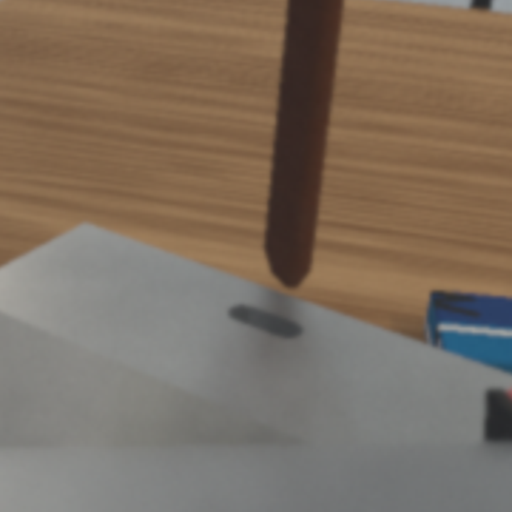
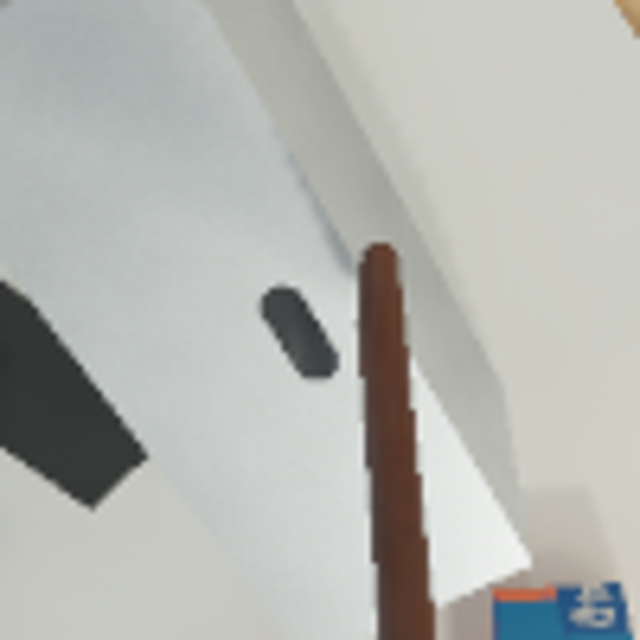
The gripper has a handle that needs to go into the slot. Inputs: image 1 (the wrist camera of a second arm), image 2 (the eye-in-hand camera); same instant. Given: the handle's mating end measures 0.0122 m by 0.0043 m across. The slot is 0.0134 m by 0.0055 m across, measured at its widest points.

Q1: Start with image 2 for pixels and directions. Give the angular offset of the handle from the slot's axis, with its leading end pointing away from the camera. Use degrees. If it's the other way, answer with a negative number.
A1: 0
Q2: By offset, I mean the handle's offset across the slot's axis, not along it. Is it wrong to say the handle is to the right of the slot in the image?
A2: No
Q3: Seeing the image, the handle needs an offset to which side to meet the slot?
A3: The left
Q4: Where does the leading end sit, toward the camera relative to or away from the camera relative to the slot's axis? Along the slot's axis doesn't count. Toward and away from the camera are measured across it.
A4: Toward
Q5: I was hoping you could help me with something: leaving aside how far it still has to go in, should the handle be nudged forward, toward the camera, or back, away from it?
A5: back
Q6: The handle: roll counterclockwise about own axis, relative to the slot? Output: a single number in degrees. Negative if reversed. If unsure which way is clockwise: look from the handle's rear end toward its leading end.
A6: -32
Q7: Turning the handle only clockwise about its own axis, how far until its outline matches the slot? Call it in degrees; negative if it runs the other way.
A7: -32
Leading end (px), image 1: [284, 279]
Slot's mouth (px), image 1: [265, 321]
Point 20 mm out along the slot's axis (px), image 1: [276, 209]
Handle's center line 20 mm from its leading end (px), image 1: [296, 170]
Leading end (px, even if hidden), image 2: [376, 275]
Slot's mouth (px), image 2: [300, 334]
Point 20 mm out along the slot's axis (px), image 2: [303, 434]
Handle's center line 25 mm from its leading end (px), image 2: [386, 401]
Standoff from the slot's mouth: 1.7 mm
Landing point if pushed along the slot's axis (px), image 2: [375, 267]
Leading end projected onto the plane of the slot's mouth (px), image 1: [283, 287]
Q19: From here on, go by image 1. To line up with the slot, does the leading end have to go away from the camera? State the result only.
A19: No
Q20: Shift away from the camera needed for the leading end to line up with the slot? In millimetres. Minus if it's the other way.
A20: -11.9
